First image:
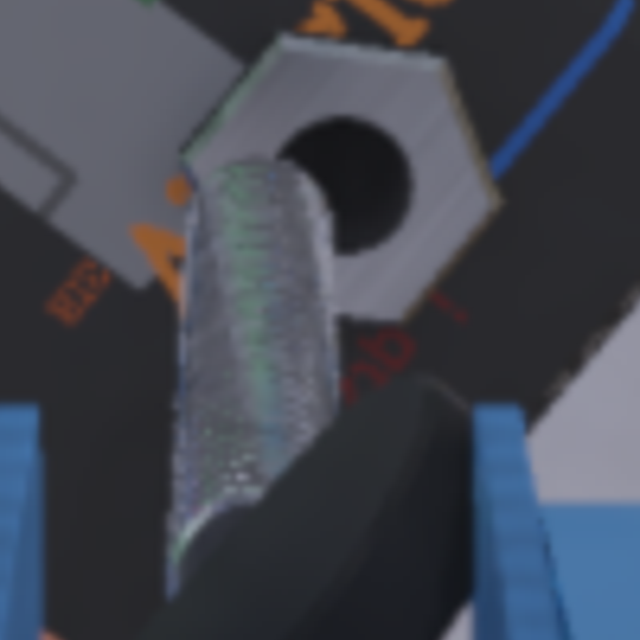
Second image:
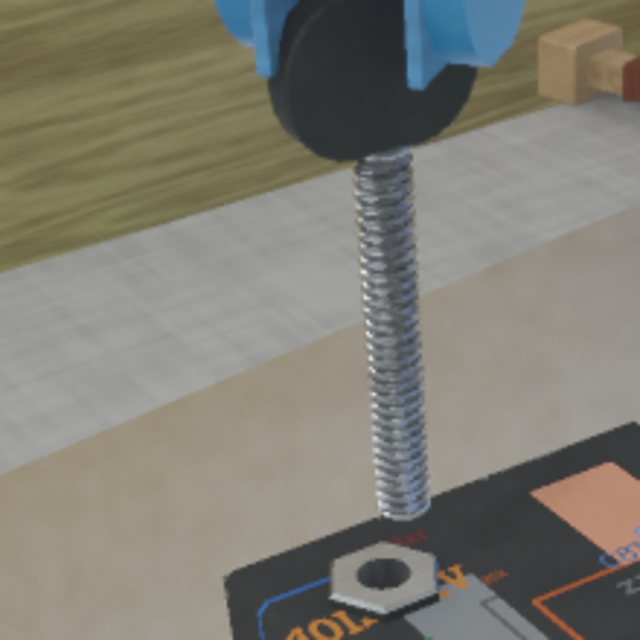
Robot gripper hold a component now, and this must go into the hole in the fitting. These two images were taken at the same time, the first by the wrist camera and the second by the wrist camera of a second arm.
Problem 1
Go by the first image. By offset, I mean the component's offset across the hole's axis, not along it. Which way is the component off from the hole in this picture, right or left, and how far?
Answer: Left, 3.0 mm

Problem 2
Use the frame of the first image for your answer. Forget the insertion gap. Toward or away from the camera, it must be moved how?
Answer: Away from the camera

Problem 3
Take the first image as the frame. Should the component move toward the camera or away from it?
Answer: away
